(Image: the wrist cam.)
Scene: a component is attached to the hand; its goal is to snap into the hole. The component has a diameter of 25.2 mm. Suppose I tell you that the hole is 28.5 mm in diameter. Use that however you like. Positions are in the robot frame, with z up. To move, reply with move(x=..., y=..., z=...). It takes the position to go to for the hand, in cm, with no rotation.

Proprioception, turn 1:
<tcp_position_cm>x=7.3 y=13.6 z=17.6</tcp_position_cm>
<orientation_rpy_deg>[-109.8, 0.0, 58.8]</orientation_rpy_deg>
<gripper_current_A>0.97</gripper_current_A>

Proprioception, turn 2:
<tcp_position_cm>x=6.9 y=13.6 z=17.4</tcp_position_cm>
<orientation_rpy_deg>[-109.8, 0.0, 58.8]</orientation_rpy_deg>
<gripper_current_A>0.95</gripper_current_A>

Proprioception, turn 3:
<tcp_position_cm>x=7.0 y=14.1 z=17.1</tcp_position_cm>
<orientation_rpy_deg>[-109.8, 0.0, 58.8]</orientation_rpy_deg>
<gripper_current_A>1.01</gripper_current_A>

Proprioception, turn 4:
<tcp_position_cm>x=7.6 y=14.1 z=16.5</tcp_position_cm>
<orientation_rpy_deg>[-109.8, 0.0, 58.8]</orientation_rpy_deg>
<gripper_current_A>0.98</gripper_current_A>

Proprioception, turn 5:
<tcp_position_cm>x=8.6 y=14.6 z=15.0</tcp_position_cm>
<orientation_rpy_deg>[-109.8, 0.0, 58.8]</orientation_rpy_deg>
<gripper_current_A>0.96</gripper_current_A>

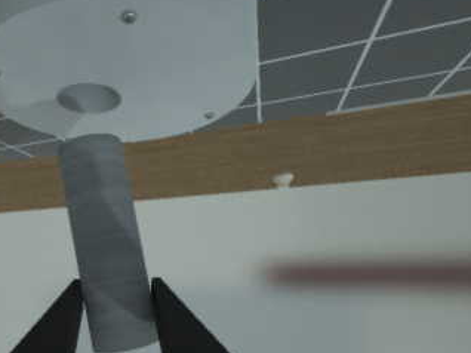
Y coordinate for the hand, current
14.6
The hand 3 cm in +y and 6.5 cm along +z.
move(x=8.6, y=17.6, z=21.5)
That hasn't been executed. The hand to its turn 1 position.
move(x=7.3, y=13.6, z=17.6)
